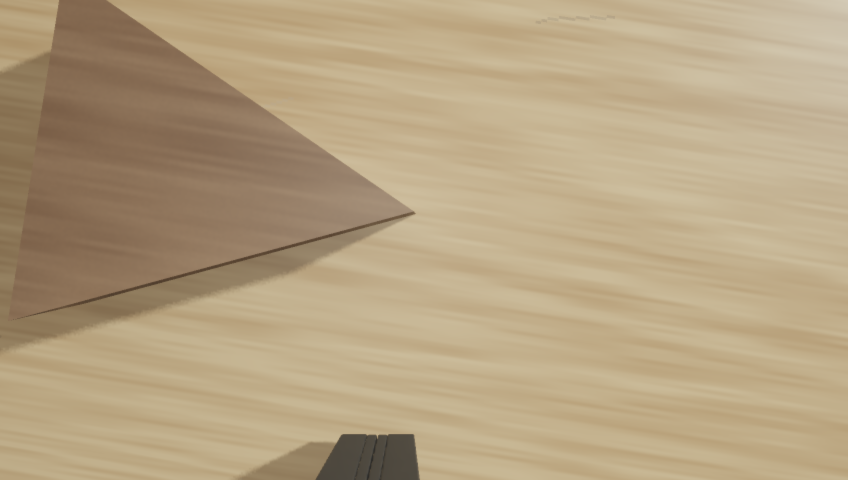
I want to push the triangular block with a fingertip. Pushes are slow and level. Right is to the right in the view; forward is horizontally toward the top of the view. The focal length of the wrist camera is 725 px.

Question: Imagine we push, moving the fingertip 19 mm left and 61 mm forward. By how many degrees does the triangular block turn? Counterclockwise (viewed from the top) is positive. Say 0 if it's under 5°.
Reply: 30

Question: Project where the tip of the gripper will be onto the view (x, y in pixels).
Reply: (280, 165)

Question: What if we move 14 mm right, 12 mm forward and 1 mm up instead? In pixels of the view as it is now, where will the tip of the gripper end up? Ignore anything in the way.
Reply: (445, 409)
